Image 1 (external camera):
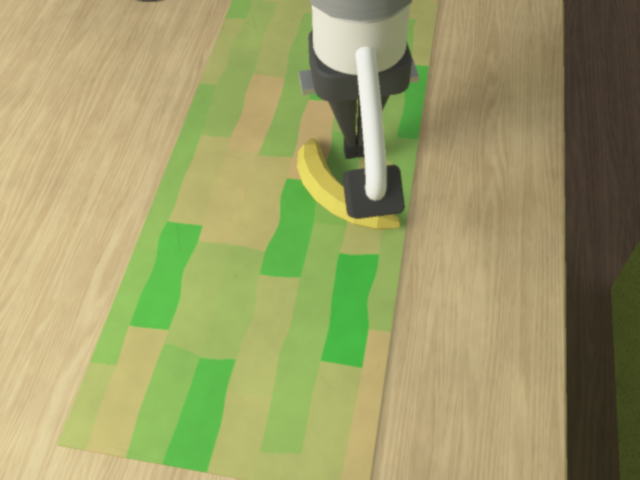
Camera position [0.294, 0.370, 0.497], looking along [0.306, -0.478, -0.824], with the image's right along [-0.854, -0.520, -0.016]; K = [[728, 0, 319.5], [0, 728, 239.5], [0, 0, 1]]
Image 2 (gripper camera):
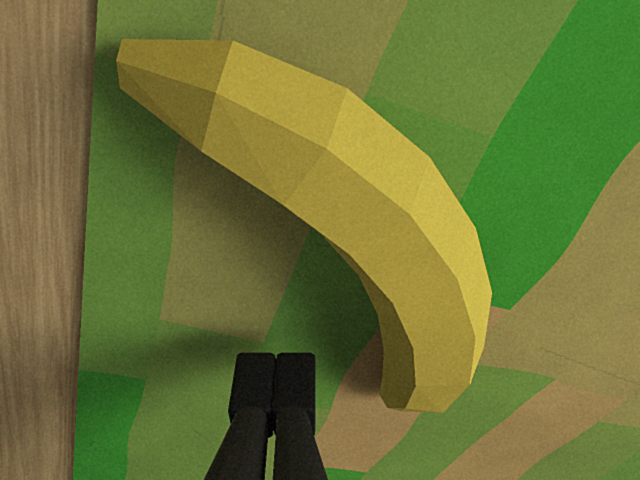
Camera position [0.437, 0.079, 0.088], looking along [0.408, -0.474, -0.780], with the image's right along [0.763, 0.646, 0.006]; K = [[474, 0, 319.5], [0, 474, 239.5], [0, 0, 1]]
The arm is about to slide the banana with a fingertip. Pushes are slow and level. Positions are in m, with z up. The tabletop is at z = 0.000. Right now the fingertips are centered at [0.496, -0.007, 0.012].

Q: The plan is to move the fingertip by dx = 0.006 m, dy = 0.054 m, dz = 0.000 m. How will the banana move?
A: It slides, and turns counterclockwise by about 35° (seen from above).

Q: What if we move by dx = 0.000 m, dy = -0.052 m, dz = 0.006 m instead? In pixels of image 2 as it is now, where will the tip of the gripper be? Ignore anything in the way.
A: [171, 464]

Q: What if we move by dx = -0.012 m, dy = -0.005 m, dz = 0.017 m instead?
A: [219, 419]

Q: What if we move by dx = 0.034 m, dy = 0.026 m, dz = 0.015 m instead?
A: [450, 425]

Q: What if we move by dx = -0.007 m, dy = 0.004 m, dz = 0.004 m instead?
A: [263, 361]

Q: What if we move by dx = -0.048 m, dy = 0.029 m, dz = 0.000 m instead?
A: [166, 196]
